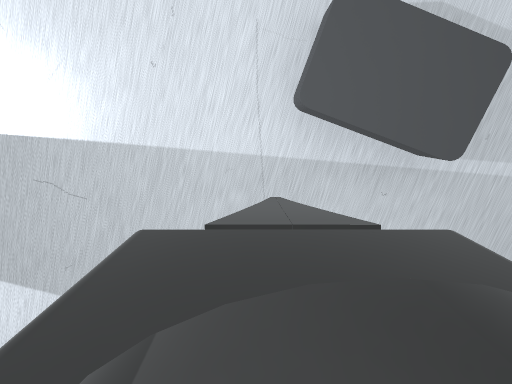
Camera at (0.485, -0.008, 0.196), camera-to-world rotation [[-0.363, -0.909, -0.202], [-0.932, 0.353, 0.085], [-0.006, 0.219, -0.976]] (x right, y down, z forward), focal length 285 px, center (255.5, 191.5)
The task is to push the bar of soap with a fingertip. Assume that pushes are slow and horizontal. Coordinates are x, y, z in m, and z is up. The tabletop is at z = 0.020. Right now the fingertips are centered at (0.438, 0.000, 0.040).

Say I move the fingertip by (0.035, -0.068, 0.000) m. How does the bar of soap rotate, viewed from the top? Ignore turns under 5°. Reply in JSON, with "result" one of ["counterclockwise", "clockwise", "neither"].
{"result": "neither"}

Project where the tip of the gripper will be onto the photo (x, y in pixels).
(374, 107)
